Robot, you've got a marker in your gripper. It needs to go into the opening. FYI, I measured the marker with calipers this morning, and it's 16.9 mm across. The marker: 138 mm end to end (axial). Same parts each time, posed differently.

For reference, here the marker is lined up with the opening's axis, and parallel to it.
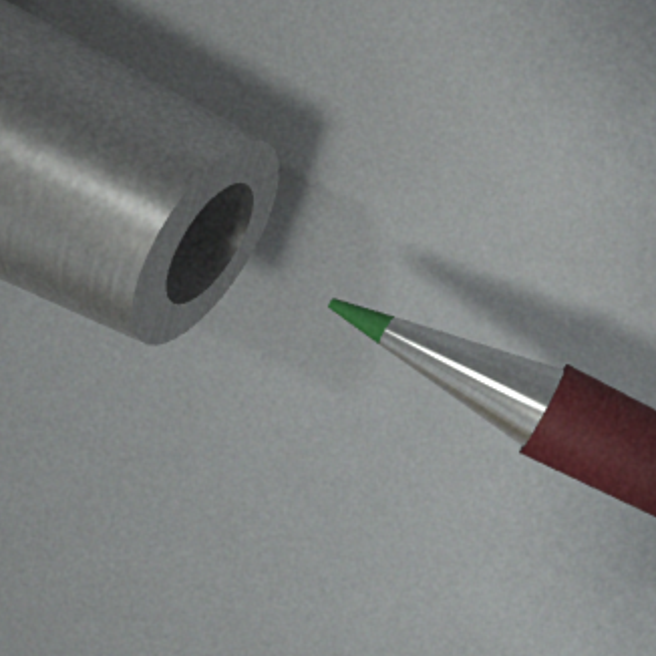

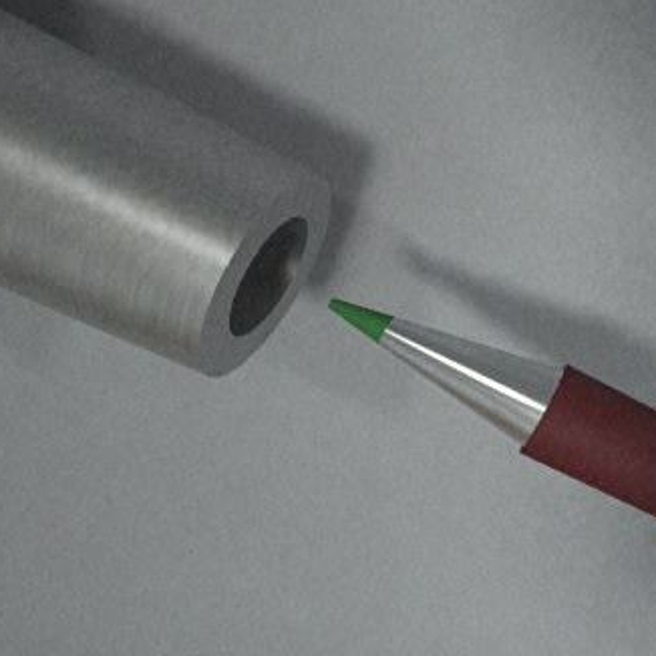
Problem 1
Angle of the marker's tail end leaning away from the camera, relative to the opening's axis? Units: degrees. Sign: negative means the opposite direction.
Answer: 1.2

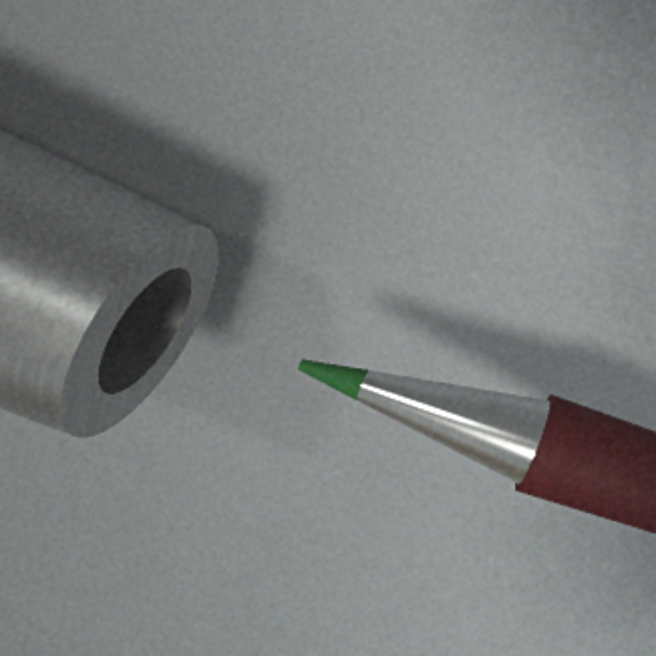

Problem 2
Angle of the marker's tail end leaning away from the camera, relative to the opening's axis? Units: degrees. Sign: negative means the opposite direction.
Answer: 1.7

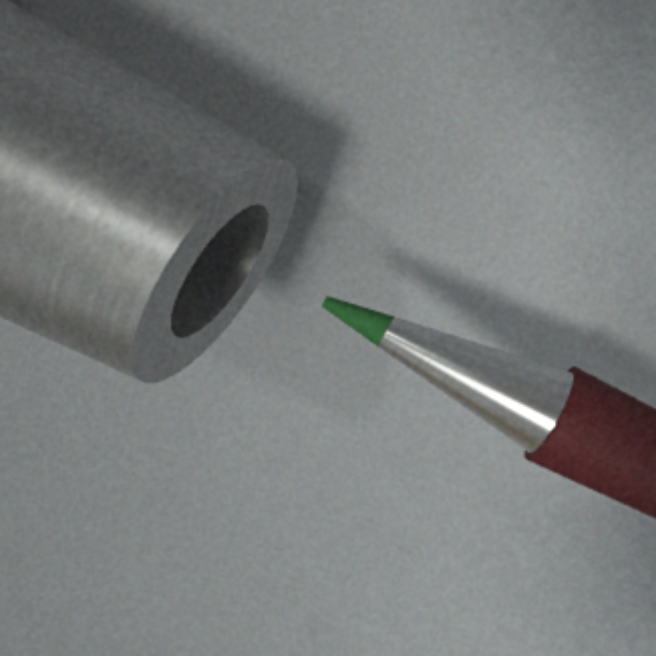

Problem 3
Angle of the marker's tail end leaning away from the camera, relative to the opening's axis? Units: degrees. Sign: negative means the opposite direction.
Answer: 6.1

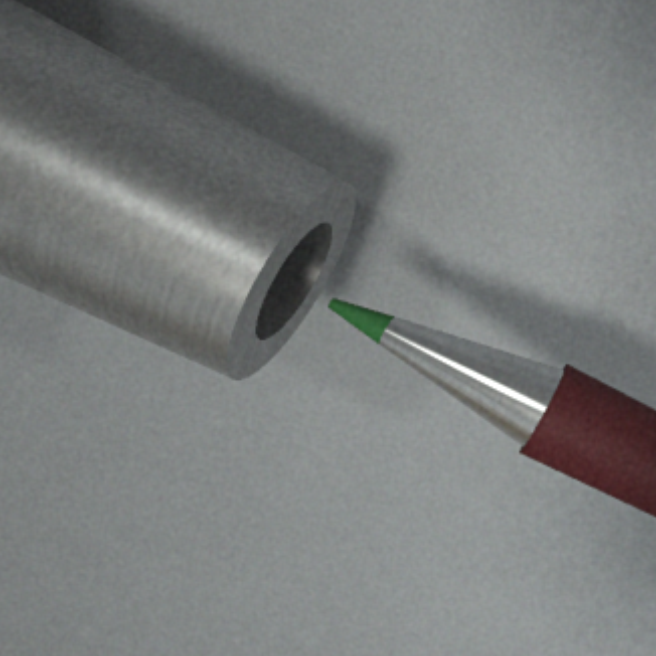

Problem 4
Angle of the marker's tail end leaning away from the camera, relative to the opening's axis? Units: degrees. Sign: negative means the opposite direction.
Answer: 0.0

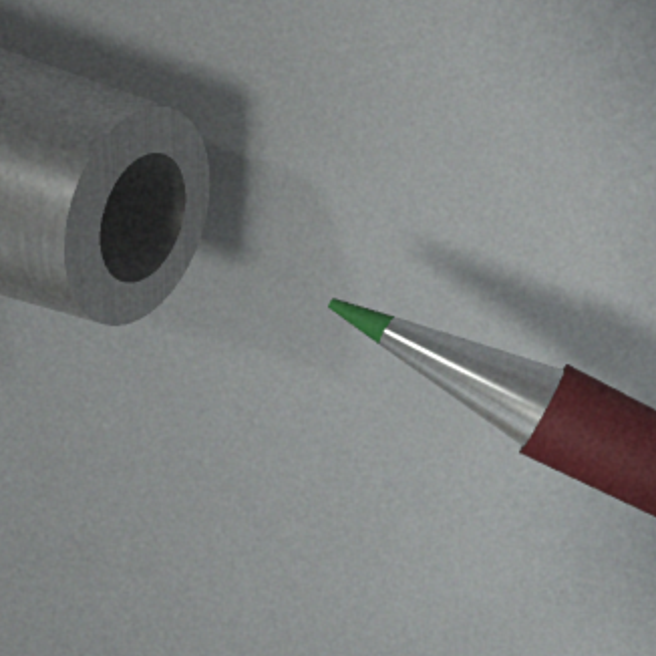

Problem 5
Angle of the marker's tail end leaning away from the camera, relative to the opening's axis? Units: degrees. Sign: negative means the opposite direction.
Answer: 5.1

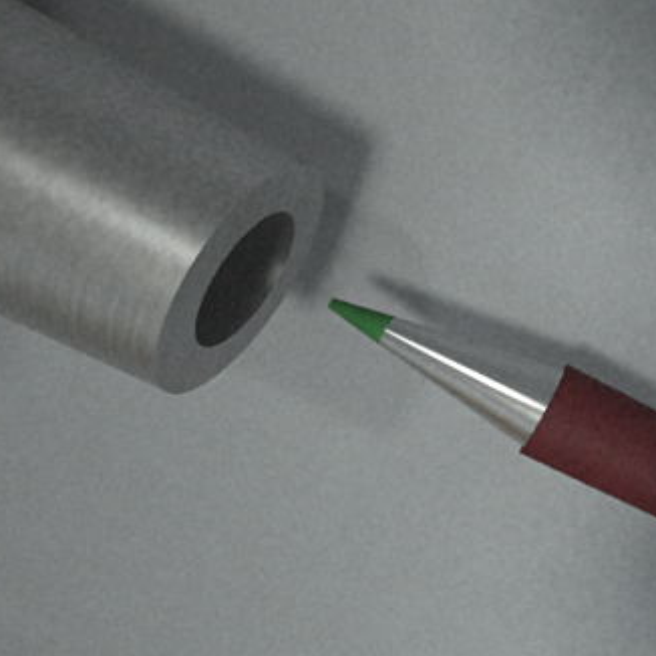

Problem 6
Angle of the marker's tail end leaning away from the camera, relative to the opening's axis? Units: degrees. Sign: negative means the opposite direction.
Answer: 1.6

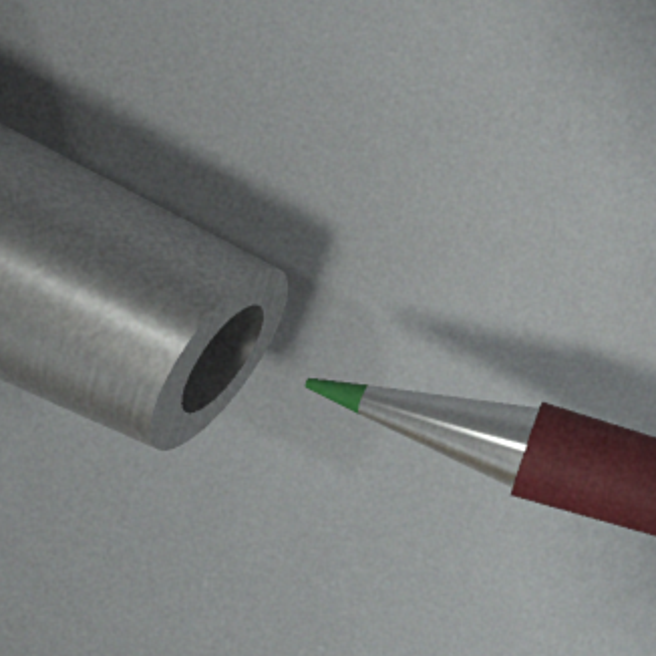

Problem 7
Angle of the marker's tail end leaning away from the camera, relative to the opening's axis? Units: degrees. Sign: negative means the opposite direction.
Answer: -3.9
